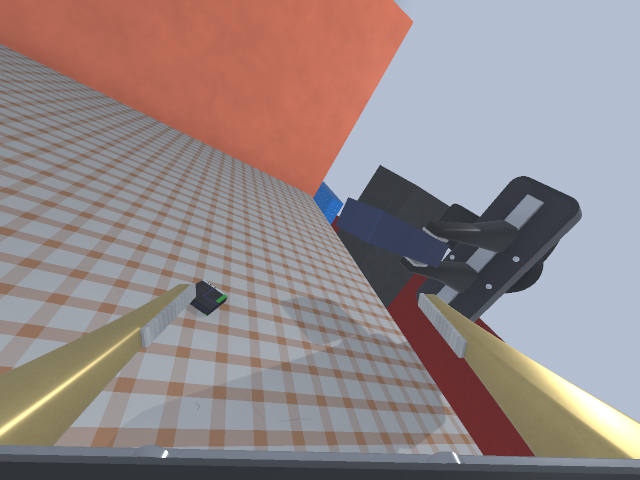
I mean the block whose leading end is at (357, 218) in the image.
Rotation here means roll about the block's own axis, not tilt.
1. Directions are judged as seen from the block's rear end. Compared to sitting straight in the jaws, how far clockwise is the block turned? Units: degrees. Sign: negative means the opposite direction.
15
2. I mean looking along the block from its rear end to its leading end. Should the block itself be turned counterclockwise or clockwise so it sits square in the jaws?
counterclockwise
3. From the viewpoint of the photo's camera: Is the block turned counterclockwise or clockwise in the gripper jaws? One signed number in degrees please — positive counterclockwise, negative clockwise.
15
